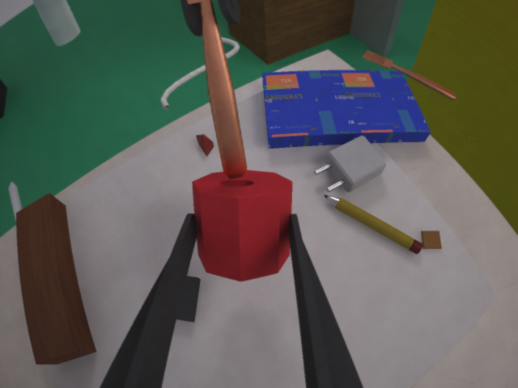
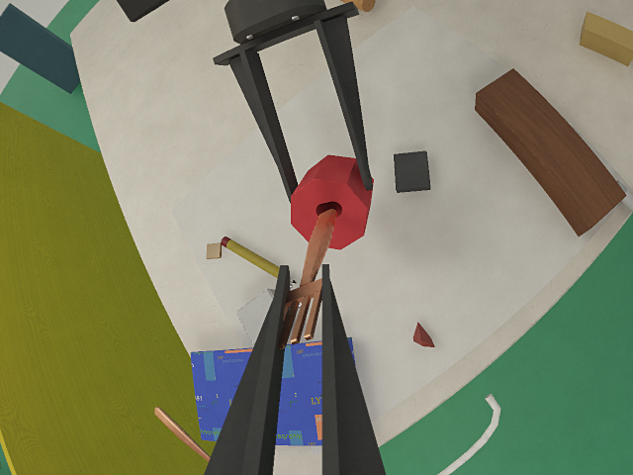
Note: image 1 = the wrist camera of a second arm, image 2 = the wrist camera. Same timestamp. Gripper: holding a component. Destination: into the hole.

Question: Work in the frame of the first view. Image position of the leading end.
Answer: (236, 176)
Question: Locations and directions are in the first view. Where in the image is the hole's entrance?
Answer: (236, 183)
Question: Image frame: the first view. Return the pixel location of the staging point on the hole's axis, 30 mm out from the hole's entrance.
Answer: (235, 126)
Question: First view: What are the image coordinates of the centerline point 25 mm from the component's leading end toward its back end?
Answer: (228, 131)
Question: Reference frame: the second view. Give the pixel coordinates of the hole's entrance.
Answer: (329, 210)
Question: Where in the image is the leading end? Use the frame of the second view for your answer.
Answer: (328, 213)
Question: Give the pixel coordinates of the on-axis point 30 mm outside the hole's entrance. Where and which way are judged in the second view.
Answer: (318, 234)
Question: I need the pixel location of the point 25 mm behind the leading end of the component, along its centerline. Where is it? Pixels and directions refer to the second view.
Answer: (324, 227)
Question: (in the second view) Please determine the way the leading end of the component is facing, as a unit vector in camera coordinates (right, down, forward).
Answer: [0.13, -0.40, 0.91]
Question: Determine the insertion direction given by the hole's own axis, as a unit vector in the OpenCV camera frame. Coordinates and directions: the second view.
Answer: [0.23, -0.54, 0.81]
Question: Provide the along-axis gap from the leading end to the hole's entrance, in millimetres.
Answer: 3
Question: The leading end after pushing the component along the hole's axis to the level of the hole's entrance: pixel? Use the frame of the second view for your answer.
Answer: (329, 211)
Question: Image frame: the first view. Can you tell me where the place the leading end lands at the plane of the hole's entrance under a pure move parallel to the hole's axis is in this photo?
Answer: (236, 182)
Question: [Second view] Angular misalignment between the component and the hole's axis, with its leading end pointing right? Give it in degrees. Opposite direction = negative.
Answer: -2
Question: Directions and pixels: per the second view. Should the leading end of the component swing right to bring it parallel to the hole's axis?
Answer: Yes
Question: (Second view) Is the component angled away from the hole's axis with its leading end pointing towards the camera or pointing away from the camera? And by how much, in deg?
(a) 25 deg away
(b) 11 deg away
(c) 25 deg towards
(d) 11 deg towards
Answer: b
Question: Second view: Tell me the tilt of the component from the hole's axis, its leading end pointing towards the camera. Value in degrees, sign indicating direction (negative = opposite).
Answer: -11
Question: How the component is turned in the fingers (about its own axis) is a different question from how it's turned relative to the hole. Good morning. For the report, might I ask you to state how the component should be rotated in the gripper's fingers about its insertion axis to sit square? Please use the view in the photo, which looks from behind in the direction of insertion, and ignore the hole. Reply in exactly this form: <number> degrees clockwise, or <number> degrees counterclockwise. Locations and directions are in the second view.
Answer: 27 degrees clockwise
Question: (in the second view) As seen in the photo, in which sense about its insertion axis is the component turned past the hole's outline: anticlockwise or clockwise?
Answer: anticlockwise
